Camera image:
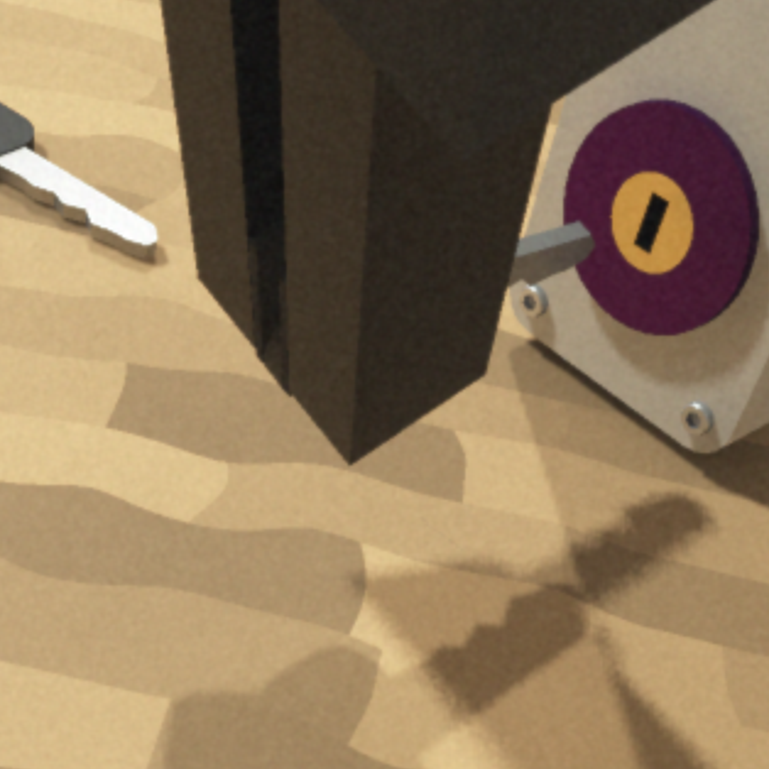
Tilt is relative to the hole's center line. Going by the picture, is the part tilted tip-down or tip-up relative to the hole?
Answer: tip-down
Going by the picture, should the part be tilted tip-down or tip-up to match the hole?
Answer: tip-up
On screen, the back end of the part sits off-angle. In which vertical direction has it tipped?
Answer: Up
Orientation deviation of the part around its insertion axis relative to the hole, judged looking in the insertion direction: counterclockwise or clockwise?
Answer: clockwise
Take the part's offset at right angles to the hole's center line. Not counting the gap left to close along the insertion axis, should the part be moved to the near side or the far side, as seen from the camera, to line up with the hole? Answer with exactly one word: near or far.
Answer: near
